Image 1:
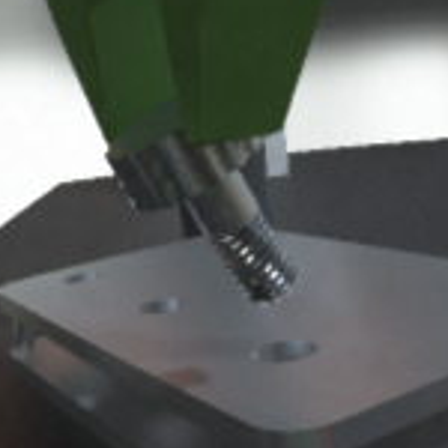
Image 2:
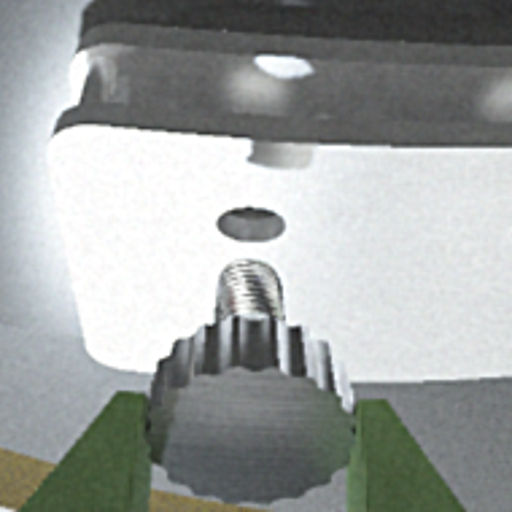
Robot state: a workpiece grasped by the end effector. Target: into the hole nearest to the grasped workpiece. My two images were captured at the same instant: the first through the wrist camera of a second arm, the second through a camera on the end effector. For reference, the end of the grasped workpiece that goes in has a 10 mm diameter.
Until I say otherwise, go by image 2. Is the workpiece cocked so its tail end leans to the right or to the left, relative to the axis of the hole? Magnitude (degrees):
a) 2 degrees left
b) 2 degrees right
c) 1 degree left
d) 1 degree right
b

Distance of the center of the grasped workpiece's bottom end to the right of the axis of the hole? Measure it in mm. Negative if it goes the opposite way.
0

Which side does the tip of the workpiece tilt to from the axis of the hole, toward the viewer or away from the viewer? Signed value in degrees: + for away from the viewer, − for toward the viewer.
26

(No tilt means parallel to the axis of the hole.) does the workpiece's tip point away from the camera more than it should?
yes

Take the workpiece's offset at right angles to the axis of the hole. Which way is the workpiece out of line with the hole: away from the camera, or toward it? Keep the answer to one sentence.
It is out of line toward the camera.

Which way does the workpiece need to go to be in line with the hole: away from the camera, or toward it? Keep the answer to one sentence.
It needs to go away from the camera.
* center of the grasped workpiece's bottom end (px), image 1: (273, 289)
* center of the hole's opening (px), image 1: (285, 351)
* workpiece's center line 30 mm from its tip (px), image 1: (183, 137)
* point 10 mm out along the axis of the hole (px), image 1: (278, 294)
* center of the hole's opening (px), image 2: (250, 225)
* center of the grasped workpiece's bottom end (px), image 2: (248, 282)
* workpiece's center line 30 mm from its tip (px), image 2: (250, 417)
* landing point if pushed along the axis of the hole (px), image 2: (251, 222)
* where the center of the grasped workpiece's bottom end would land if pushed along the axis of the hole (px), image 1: (281, 352)

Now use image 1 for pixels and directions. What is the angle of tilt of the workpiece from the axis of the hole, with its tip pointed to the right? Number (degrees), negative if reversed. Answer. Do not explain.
22

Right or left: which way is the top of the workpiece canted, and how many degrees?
Left, 22 degrees
